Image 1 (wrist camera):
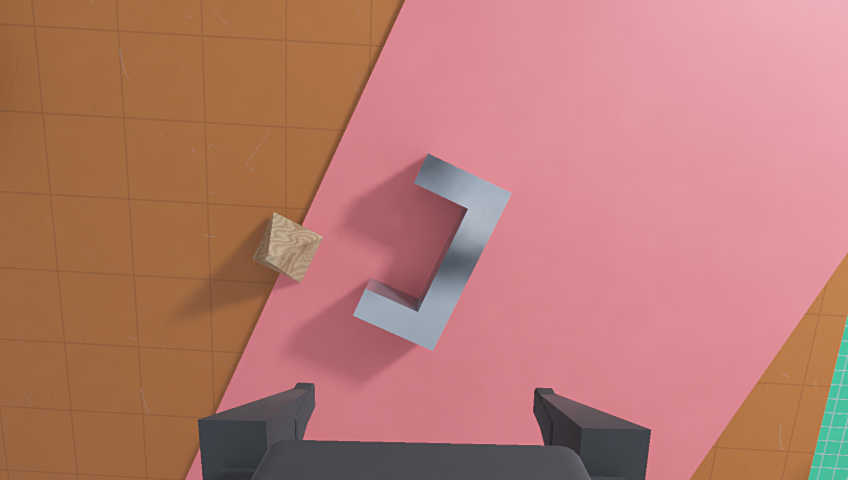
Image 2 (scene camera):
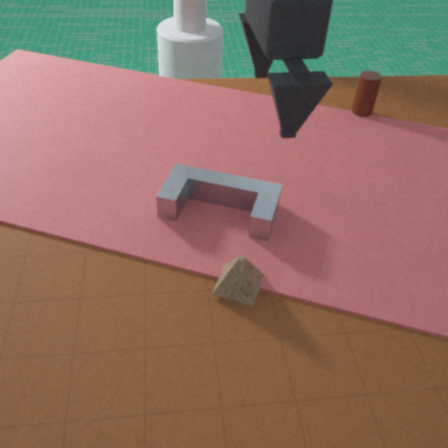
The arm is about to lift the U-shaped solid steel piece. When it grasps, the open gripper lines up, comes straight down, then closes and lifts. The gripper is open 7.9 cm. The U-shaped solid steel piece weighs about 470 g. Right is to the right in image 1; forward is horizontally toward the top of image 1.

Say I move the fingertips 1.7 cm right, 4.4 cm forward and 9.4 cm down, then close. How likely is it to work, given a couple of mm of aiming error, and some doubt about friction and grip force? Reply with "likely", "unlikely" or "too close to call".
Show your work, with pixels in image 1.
Open fingertips: [385, 233] and [526, 236]
Their height above the table: 0.8 cm
Way in: clear.
The fingers overlap it by 1.5 cm from their tips.
Width at the pads: 2.2 cm
Once gripped, the pads press on it head-on.
Weight: about 470 g
Center of mass: [440, 256], 1.8 cm horizontally from the middle of where it's gripped
The pads can hold that.
Answer: likely
